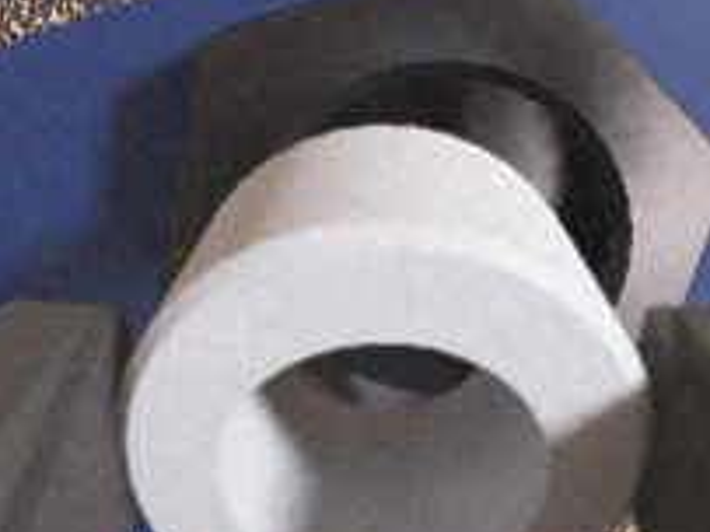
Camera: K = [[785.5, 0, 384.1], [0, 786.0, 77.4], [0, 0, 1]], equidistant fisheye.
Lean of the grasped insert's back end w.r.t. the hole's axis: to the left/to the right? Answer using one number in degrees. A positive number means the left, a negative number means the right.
-1
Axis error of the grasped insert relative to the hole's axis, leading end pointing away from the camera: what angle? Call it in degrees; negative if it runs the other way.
1
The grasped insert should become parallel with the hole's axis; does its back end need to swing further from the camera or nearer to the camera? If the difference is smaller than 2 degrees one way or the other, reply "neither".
neither
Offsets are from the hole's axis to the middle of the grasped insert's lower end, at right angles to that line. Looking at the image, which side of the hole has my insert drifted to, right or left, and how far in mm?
Left, 6 mm
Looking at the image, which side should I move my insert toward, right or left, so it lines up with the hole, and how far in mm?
Right, 6 mm
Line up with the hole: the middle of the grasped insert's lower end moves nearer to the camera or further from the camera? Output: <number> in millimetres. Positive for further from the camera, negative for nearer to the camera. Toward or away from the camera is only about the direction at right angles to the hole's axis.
-1
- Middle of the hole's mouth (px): [441, 255]
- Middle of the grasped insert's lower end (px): [384, 314]
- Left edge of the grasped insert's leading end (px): [195, 320]
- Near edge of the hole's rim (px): [433, 81]
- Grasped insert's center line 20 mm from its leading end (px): [384, 450]
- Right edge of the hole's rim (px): [614, 242]
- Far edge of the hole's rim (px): [447, 402]
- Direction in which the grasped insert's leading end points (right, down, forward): [0.00, -0.17, 0.99]
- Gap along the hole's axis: 11 mm
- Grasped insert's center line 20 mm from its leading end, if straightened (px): [380, 453]
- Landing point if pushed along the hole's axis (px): [386, 264]
